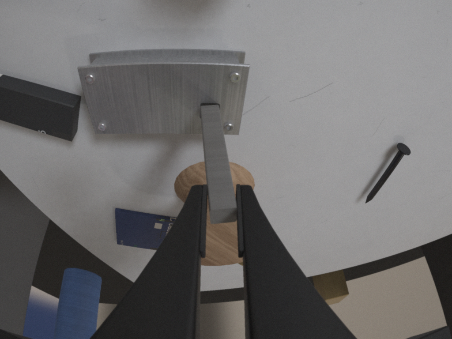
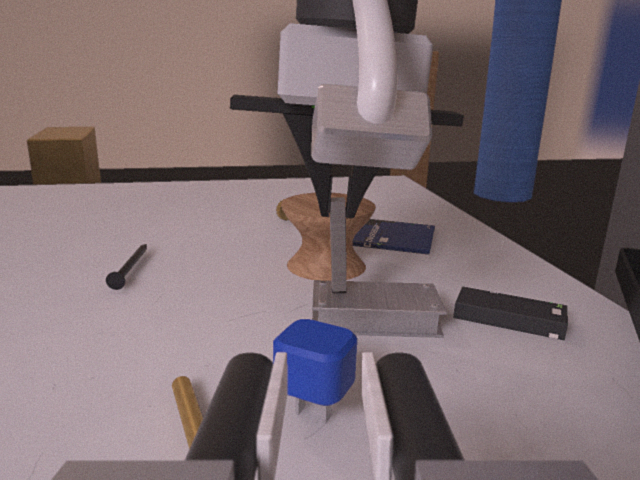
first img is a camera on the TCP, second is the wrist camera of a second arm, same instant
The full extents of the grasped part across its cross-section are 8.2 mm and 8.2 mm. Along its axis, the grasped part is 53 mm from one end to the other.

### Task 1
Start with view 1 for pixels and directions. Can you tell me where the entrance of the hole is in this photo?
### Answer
[209, 111]
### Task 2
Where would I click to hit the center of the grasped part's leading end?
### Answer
[209, 112]
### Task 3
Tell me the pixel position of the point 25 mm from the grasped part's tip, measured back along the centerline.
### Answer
[214, 151]
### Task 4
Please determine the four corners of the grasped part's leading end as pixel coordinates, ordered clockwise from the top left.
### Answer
[200, 105], [218, 104], [218, 119], [201, 120]
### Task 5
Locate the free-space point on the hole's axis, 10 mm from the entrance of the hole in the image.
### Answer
[210, 124]
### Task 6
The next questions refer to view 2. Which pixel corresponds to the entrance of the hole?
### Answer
[339, 290]
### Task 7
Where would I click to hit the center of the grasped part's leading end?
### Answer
[339, 288]
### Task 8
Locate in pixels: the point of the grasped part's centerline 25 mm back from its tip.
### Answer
[338, 247]
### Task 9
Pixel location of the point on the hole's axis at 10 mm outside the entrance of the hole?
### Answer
[339, 274]
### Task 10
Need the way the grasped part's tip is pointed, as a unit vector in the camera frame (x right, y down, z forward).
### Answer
[0.03, 0.94, 0.34]
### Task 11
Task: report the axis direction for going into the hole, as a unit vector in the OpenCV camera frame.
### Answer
[-0.03, 0.94, 0.34]
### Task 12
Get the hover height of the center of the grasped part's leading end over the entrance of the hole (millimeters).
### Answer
1 mm
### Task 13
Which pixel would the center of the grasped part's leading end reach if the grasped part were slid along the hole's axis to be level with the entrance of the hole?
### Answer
[339, 290]
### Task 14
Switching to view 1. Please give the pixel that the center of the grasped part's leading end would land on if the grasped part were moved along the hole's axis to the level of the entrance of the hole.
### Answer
[209, 111]
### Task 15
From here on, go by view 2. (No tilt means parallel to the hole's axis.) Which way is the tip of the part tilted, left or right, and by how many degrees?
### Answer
Right, 3 degrees
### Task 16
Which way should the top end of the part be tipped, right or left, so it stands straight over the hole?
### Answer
It should be tipped right.
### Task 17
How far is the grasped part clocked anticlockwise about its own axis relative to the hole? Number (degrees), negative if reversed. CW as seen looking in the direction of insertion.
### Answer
5
